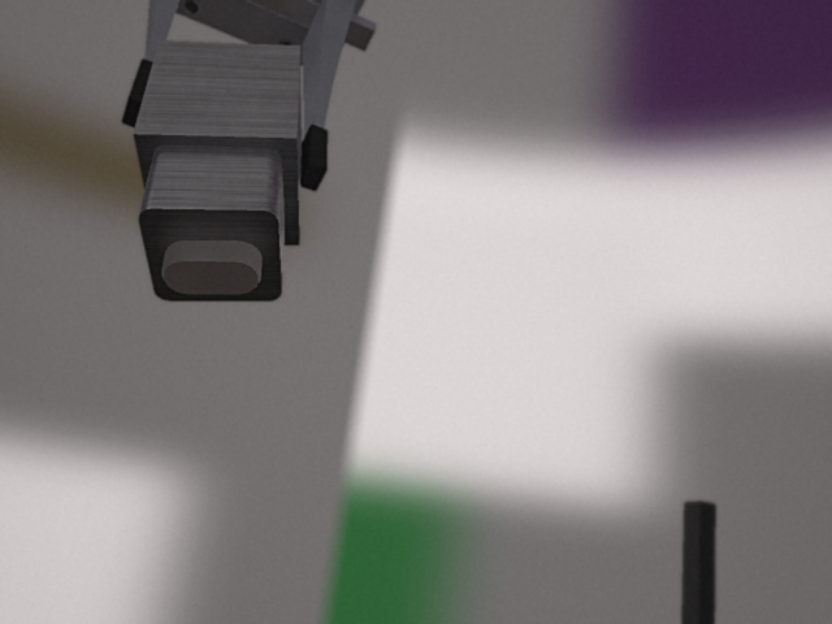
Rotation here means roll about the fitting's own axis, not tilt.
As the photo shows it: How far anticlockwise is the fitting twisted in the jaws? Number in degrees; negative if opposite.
22

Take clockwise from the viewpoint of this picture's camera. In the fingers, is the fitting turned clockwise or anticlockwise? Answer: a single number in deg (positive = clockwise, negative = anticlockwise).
-22

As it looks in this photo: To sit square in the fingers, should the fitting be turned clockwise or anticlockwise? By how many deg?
Clockwise, 22°

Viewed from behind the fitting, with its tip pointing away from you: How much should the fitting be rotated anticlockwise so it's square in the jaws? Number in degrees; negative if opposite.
22
